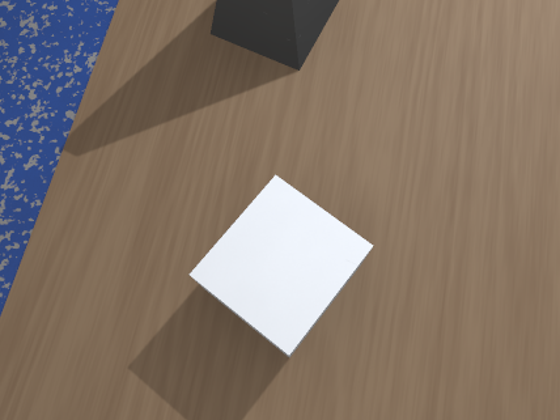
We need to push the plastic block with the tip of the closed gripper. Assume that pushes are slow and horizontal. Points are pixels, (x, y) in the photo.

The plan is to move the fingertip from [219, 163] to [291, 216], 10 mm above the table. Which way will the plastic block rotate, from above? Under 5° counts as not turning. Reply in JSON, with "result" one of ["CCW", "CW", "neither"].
{"result": "CW"}

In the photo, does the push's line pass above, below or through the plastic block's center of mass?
Above it

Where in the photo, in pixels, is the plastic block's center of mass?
[282, 269]

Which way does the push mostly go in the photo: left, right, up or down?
right
